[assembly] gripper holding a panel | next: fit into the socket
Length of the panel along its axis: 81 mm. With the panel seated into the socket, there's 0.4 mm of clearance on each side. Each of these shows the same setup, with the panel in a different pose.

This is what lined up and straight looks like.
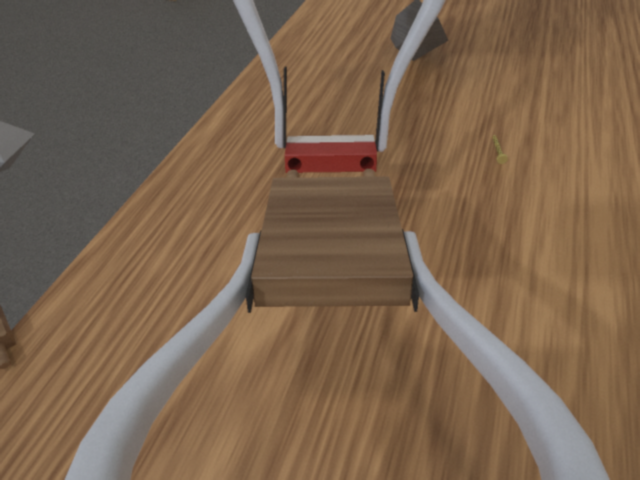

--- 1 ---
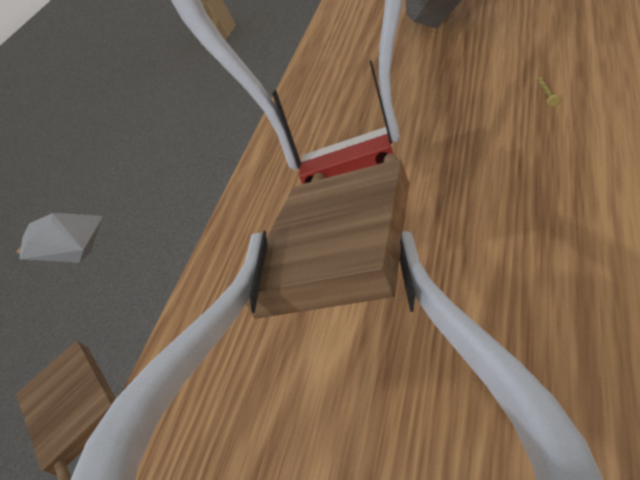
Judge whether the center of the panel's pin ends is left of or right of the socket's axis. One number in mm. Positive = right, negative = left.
3

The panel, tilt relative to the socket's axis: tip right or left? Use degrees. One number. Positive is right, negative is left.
9.3

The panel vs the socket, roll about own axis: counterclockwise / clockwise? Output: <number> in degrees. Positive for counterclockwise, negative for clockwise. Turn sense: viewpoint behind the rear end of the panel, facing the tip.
1.0

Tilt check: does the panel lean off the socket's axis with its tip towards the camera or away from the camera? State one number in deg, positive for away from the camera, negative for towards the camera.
-2.6

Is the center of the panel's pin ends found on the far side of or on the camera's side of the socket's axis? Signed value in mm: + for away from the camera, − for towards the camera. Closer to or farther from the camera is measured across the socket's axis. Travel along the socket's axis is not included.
-2
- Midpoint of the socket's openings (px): [346, 170]
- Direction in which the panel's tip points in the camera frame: [0.20, -0.57, 0.79]

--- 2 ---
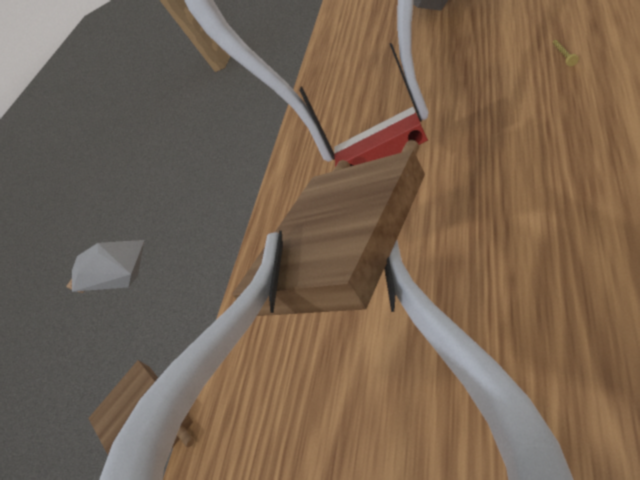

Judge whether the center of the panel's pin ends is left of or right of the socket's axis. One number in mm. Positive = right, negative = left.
-2

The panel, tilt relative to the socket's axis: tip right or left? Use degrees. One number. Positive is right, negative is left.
24.5

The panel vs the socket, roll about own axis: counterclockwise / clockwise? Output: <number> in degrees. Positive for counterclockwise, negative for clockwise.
0.1

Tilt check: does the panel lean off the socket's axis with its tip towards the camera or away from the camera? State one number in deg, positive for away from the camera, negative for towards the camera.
-6.5

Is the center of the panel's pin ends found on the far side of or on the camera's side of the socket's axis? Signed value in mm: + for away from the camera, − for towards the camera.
-6
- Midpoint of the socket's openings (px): [381, 153]
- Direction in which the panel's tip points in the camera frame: [0.39, -0.66, 0.65]

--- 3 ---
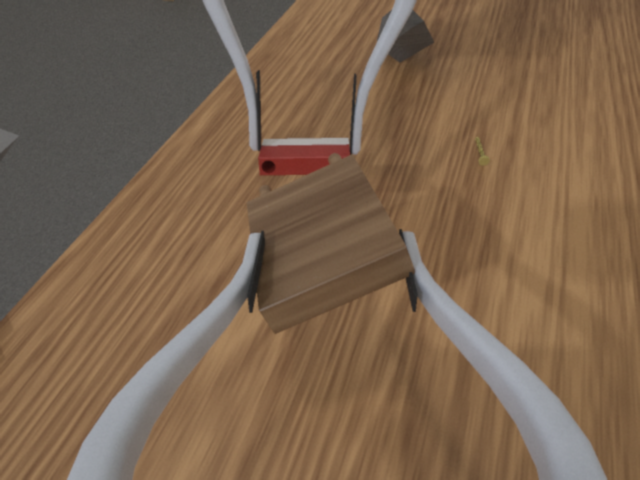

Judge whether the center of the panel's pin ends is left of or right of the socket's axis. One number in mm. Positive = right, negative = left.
-2

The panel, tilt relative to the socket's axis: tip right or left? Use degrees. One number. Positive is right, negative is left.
-10.9

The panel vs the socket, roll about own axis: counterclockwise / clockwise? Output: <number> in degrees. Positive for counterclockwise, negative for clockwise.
20.9

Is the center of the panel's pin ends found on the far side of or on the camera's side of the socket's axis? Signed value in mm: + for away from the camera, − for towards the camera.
-2
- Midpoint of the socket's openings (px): [304, 166]
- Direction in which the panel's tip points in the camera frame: [-0.17, -0.53, 0.83]

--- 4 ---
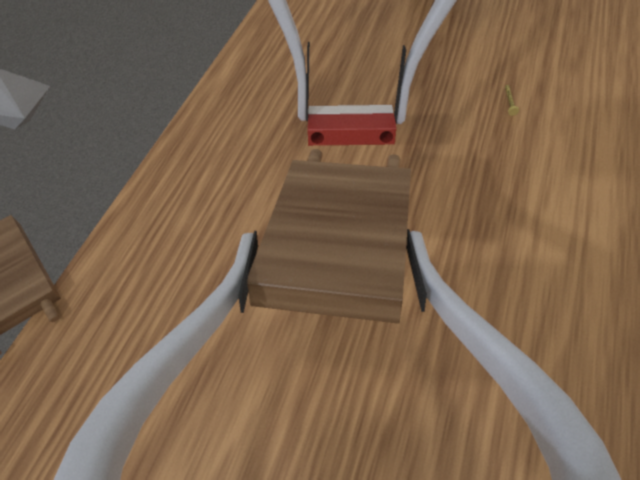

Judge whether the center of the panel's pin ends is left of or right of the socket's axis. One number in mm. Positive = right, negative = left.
1

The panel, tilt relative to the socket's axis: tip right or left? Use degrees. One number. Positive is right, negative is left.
9.0

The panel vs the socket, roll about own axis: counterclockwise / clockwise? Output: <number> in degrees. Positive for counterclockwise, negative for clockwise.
0.0

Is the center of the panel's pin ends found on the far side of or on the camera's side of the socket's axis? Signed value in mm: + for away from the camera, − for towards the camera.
-8
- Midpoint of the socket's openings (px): [351, 137]
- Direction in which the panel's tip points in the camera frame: [0.17, -0.66, 0.73]

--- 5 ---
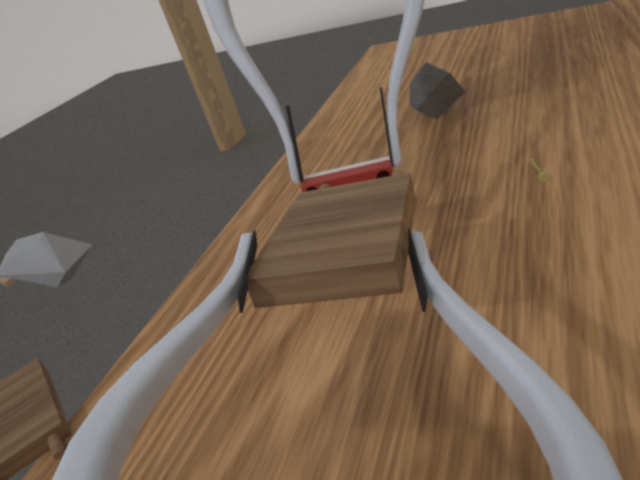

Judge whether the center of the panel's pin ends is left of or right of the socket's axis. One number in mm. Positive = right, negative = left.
6

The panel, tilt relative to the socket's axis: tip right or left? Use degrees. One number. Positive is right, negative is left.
8.8

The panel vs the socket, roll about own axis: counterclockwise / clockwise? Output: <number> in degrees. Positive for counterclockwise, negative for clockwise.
0.7

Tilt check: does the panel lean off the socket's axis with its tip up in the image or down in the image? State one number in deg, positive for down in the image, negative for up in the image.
-9.3

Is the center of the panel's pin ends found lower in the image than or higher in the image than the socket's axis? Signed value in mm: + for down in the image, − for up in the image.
-3
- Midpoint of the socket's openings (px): [347, 185]
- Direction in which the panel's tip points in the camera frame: [0.22, -0.47, 0.85]

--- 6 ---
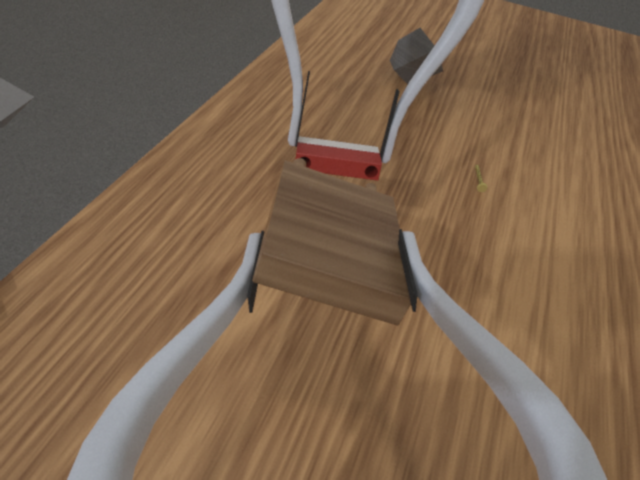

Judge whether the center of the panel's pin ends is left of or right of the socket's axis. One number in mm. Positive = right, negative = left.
-1

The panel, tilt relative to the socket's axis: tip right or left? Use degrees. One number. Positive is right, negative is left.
1.4

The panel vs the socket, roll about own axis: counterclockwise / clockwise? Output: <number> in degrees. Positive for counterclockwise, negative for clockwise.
-11.8

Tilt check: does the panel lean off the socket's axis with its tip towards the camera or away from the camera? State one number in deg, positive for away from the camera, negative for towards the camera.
-0.4

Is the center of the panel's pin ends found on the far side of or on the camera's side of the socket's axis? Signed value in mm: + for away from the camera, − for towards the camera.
-6
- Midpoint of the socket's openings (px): [337, 167]
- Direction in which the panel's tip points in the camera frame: [0.03, -0.52, 0.85]

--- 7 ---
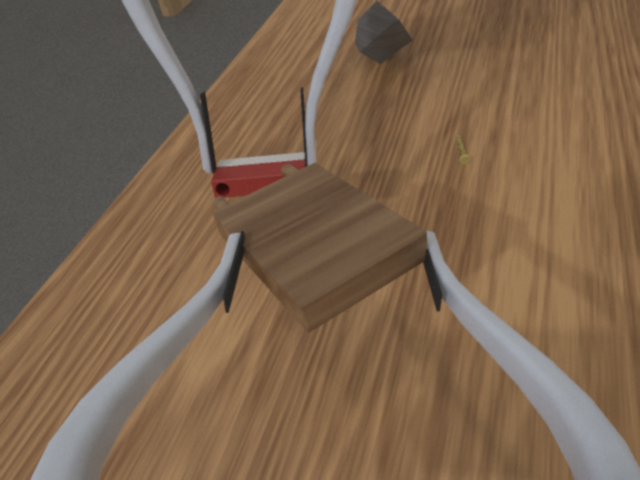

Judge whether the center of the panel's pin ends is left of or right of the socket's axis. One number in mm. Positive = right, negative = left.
-2

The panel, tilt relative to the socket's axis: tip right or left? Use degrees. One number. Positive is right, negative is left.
-30.4

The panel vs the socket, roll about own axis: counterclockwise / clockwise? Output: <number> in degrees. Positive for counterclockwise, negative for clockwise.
6.6

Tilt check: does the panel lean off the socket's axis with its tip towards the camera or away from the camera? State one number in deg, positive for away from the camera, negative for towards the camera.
12.6

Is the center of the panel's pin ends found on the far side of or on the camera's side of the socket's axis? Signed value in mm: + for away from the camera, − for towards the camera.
-5
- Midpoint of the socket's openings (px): [258, 186]
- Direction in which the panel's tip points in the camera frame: [-0.53, -0.43, 0.73]
